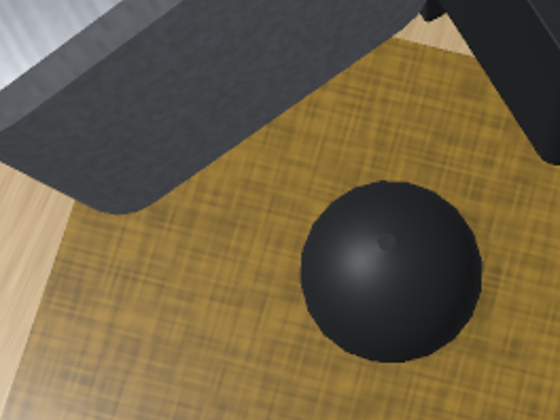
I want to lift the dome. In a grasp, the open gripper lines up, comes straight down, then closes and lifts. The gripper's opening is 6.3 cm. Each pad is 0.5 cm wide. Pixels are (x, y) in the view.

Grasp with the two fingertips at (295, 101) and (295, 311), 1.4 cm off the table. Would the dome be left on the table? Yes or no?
Yes
